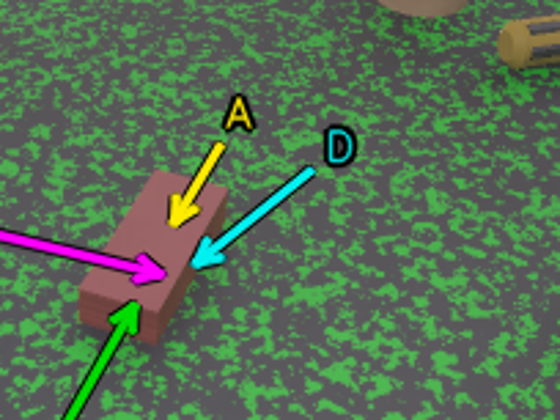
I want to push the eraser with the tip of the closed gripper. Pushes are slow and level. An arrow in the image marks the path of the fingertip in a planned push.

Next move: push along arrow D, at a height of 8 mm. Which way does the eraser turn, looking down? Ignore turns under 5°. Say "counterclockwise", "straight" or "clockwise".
straight
